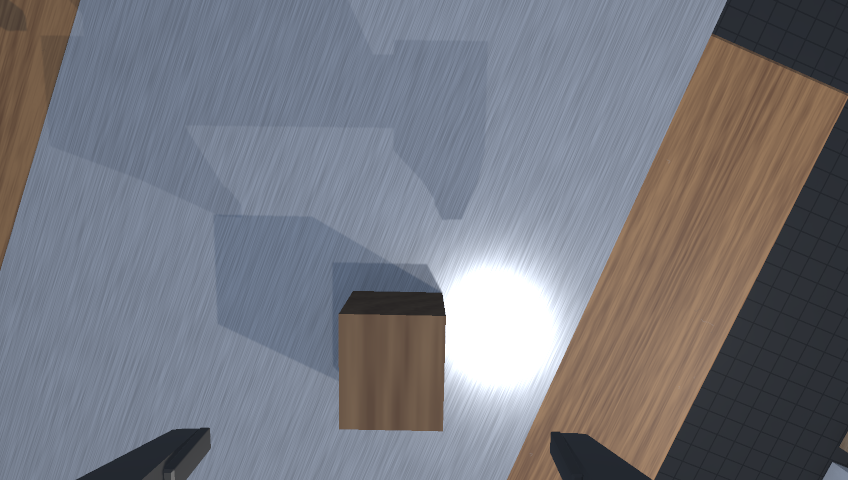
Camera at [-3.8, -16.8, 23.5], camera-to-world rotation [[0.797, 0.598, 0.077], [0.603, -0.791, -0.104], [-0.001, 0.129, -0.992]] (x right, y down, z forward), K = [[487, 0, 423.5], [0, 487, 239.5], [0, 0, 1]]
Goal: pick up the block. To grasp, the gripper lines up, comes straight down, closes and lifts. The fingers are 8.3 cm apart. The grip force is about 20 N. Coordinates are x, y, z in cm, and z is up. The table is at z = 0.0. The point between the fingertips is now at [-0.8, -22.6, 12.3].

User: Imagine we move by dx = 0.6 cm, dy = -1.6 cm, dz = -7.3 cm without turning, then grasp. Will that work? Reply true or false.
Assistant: false

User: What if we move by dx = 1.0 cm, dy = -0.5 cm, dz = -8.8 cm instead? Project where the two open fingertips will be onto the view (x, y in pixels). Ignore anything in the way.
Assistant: [313, 350] and [507, 352]
